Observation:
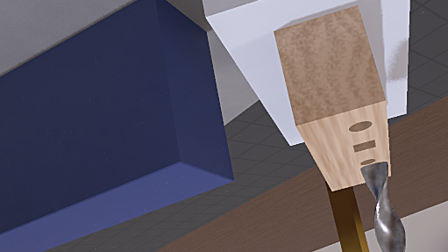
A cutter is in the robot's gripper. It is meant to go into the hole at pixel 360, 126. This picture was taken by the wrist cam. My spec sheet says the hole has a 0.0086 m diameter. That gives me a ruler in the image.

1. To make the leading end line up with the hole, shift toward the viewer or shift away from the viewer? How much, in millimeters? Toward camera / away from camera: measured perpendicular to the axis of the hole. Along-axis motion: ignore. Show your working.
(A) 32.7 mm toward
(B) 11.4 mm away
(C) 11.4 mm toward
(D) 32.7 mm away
Leading end at (373, 165), hole at (360, 126)
Gap along the axis ≈ 25.1 mm
Pushed straight in, it lands at (352, 87)
Its miss has a component of 39.9 px toward the viewer
Scale that way ≈ 1.22 px/mm
Offset = 39.9 / 1.22 = 32.7 mm
Answer: D

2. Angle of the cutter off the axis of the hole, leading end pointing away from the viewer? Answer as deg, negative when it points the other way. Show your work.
Leading end at (373, 165)
20 mm back along its center line: (390, 234)
If it were straight, that would be at (393, 234)
The difference has a component of 0.7 px toward the viewer
At about 0.55 px/mm, that's 0.7 / 0.55 = 1.3 mm
Its back end leans asin(1.3 / 20) = 4° that way, so its leading end points away from the viewer
Answer: 4

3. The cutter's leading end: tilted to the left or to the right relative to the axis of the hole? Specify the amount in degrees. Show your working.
Leading end at (373, 165)
20 mm back along its center line: (390, 234)
If it were straight, that would be at (393, 234)
The difference has a component of 2.3 px to the left
At about 3.77 px/mm, that's 2.3 / 3.77 = 0.6 mm
Its back end leans asin(0.6 / 20) = 2° that way, so its leading end points to the right
Answer: Right, 2°
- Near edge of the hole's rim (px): (359, 122)
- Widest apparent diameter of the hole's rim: 24 px
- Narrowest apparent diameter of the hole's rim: 9 px
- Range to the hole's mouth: 18.0 cm
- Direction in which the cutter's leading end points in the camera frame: [-0.17, -0.92, 0.34]
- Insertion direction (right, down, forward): [-0.21, -0.93, 0.29]
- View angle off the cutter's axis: 70°
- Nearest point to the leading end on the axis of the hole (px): (378, 192)
